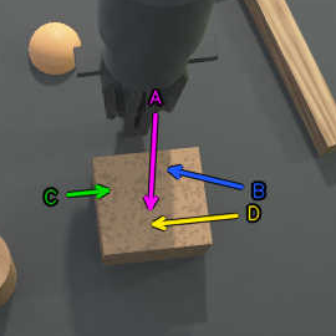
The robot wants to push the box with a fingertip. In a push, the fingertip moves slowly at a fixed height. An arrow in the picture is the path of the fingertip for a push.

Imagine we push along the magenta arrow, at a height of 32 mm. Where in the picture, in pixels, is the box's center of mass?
(149, 207)

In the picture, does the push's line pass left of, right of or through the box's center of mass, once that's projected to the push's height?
Through it

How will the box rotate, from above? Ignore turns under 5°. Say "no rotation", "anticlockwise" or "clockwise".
no rotation
